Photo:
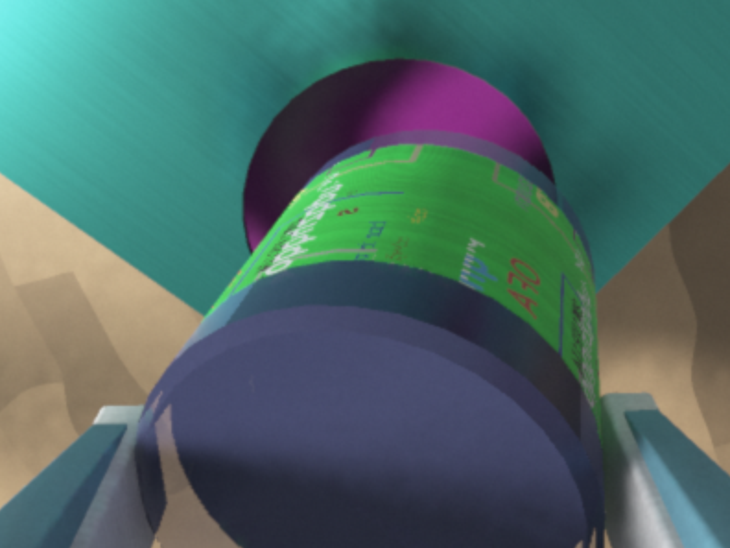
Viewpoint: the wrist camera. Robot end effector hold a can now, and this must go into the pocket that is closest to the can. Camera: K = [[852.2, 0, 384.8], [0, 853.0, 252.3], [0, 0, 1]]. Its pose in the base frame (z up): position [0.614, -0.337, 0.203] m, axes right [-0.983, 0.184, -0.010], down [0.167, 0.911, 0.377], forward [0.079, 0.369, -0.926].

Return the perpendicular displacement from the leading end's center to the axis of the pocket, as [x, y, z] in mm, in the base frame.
[5.2, -7.0, 0.0]

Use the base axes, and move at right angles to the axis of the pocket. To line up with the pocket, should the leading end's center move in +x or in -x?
+x

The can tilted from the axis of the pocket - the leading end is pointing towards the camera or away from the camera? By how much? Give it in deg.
towards, 3 degrees

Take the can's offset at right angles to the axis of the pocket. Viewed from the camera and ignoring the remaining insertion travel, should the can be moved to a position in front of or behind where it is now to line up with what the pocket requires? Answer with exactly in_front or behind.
in_front

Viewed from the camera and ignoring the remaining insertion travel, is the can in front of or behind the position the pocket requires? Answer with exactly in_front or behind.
behind

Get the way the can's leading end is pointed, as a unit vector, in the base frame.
[-0.20, -0.04, -0.98]

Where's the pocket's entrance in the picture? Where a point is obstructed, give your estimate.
x=399, y=217

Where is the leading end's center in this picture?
x=433, y=276

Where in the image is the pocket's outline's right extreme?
x=557, y=207

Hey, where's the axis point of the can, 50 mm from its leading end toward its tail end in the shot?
x=381, y=443

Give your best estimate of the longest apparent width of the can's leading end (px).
292 px

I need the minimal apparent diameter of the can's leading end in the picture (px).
255 px

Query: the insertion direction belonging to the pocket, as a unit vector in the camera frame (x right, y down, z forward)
[0.01, -0.38, 0.93]

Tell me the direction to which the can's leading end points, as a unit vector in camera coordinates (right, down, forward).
[0.20, -0.44, 0.88]

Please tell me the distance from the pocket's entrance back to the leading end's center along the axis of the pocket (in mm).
16.6 mm

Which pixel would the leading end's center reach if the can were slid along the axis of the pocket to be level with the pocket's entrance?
x=430, y=244
